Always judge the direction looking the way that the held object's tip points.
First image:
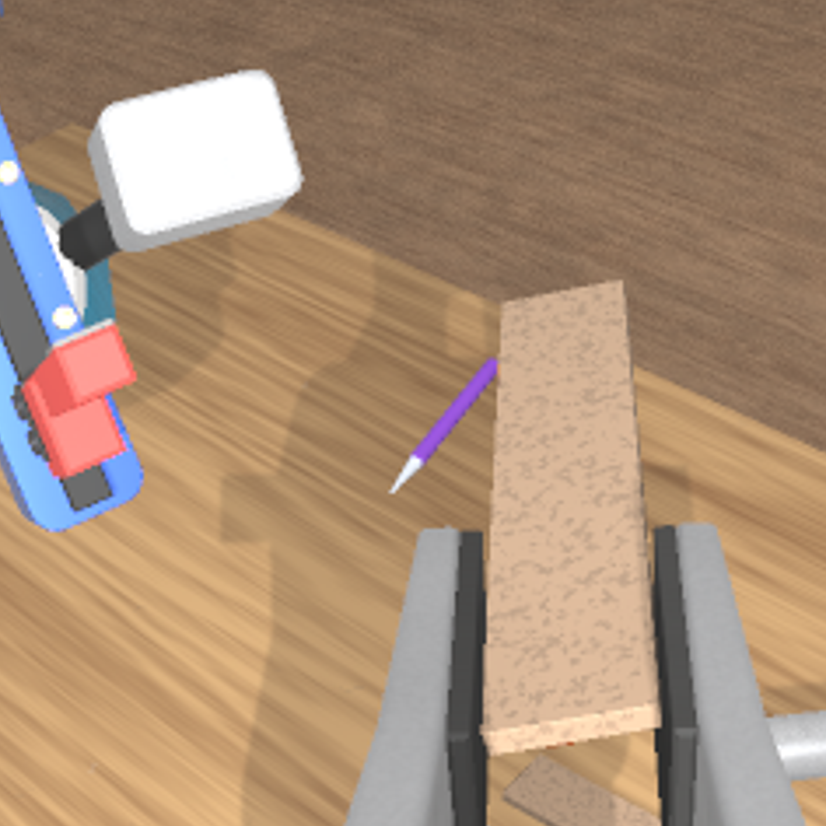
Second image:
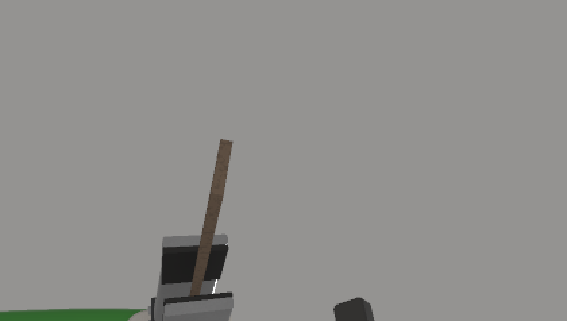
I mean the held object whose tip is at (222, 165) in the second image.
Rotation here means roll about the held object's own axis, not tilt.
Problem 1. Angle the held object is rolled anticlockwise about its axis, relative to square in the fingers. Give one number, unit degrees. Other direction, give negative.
11
